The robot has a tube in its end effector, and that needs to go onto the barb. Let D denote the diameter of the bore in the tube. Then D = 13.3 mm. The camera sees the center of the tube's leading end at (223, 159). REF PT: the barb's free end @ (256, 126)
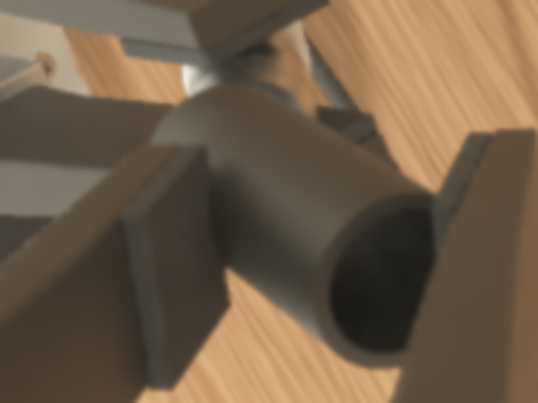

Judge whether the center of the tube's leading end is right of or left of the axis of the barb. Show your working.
Leading end at (223, 159), barb at (256, 126)
Gap along the axis ≈ 8.5 mm
Pushed straight on, it lands at (220, 131)
Its miss has a component of 36.1 px left
Scale that way ≈ 10.01 px/mm
Offset = 36.1 / 10.01 = 3.6 mm
Final answer: Left
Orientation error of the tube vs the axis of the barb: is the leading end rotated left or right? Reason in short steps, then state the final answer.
Leading end at (223, 159)
30 mm back along its center line: (362, 256)
If it were straight, that would be at (236, 278)
The difference has a component of 128.7 px right
At about 11.87 px/mm, that's 128.7 / 11.87 = 10.8 mm
Its back end leans asin(10.8 / 30) = 21° that way, so its leading end points left
Final answer: Left
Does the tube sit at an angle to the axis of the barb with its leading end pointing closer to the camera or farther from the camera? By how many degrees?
1° closer
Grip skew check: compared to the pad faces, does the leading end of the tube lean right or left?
Left
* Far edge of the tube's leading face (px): (233, 233)
